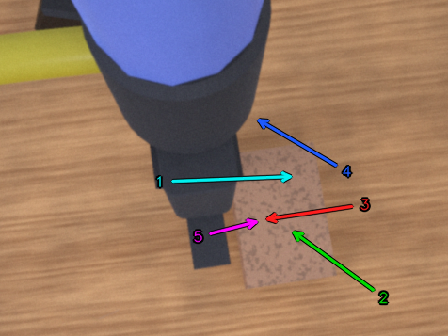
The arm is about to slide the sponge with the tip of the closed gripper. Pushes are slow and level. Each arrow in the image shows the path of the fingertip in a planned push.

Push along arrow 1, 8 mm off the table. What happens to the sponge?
It slides, and turns clockwise by about 45° (seen from above).

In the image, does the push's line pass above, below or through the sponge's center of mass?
Above it

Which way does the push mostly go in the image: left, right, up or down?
right

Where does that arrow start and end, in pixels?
From (172, 181) to (290, 176)
